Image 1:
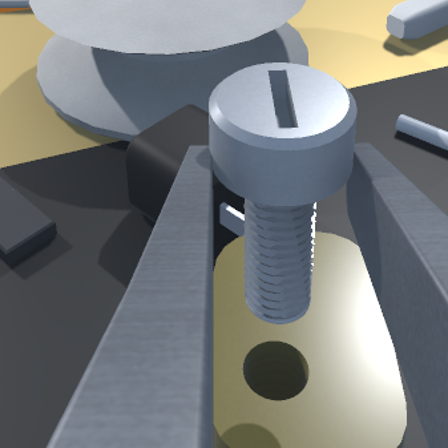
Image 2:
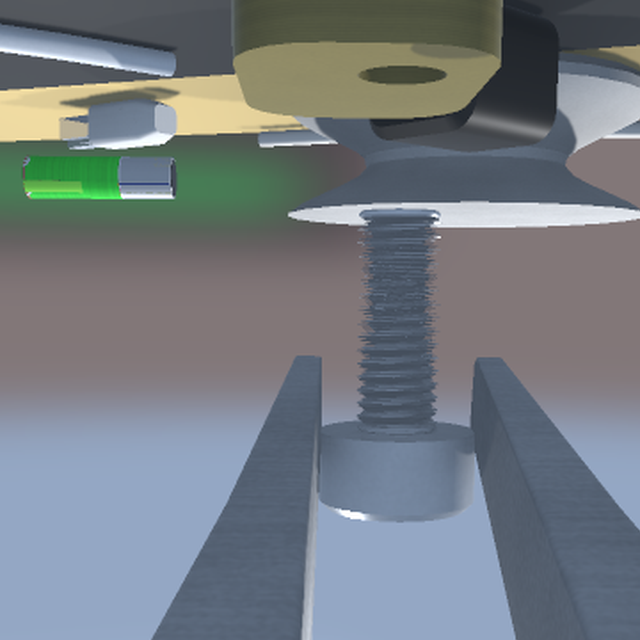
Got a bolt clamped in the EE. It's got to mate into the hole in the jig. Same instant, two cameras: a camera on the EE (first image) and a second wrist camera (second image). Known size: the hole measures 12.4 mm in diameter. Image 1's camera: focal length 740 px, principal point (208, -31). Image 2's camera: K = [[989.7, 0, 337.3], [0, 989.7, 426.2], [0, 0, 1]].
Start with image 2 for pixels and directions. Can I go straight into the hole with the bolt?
Yes. It's lined up and straight, so push it straight in.
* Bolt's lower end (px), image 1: (277, 298)
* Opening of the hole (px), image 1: (275, 369)
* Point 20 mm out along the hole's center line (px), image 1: (277, 291)
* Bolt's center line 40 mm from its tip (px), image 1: (281, 110)
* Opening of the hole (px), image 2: (402, 75)
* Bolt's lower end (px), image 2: (400, 211)
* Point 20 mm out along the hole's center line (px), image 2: (399, 222)
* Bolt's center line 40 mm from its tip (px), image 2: (395, 489)
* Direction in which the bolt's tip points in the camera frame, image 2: [0.01, -0.99, -0.14]
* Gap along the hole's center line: 18 mm
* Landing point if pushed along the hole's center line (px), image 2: (402, 75)
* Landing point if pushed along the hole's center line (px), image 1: (275, 369)
